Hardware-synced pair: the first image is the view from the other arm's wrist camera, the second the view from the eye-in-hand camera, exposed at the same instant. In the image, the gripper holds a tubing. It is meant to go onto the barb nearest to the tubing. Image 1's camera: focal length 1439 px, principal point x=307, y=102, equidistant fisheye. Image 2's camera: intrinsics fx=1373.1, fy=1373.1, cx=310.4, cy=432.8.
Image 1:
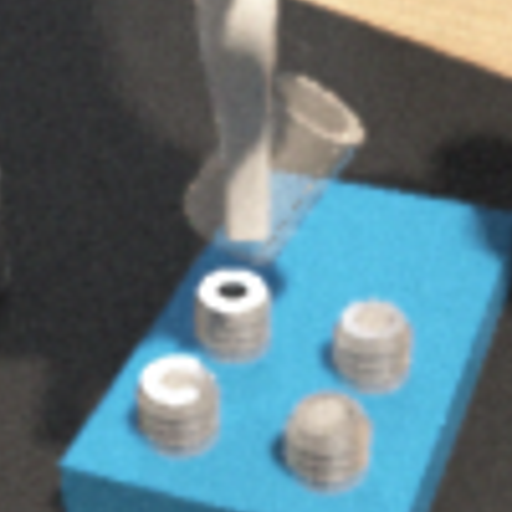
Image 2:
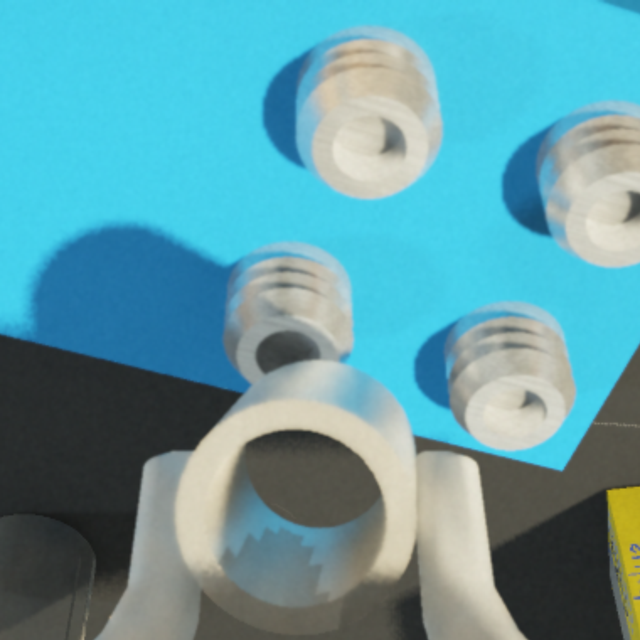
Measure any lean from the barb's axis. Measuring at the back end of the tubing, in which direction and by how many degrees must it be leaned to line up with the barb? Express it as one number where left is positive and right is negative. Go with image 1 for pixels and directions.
+32°

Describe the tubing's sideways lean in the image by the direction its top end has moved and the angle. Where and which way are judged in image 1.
Right, 32°

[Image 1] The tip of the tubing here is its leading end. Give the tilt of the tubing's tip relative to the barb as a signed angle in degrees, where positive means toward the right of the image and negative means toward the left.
-32°

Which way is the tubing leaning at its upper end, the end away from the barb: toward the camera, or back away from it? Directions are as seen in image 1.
Back away from it

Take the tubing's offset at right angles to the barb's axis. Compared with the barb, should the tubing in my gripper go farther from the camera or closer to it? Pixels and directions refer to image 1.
It should go farther from the camera.
